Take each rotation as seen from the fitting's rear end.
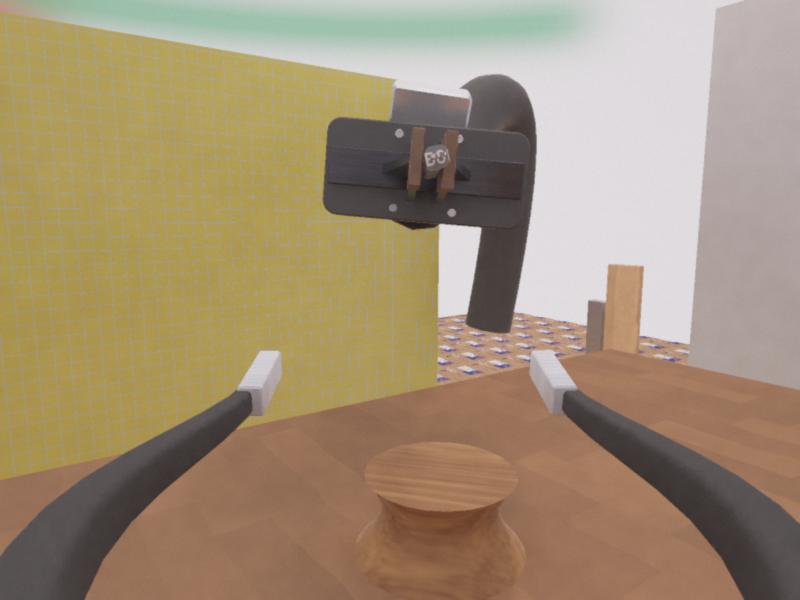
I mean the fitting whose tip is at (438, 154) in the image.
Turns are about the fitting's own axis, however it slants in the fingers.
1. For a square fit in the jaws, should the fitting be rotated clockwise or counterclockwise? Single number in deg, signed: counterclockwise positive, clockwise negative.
17

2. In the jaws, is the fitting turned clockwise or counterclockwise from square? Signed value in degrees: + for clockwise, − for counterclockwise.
17
